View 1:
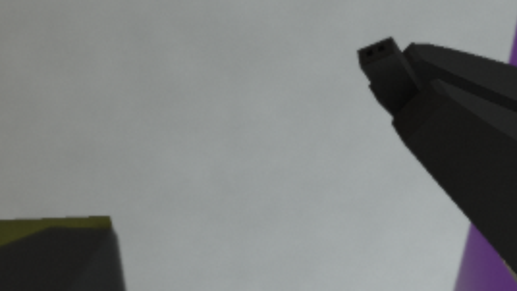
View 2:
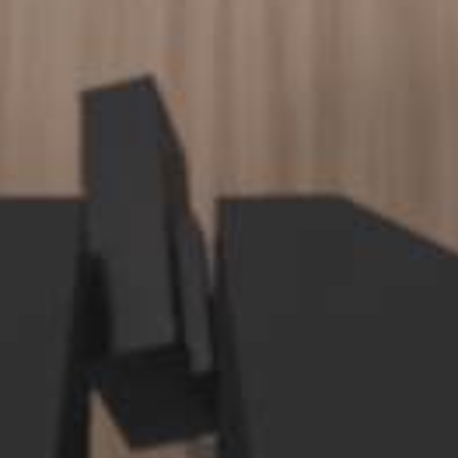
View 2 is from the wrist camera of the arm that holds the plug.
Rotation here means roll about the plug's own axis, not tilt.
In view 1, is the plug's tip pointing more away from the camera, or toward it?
Toward

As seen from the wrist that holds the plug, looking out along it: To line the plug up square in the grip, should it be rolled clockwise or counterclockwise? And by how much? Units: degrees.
16.2 degrees clockwise
